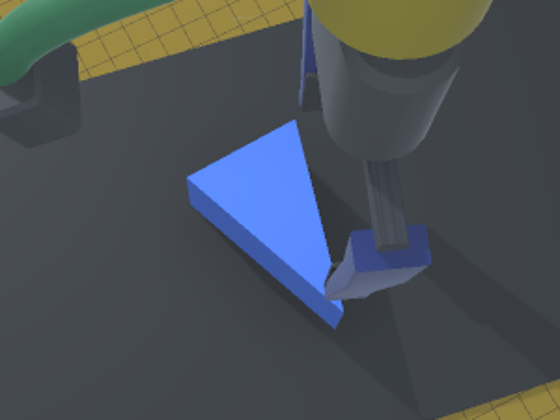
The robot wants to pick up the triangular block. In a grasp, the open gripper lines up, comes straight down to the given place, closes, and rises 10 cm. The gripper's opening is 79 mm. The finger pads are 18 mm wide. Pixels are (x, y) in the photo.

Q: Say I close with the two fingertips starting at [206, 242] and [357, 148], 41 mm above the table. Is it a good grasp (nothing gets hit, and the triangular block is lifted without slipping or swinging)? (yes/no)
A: no
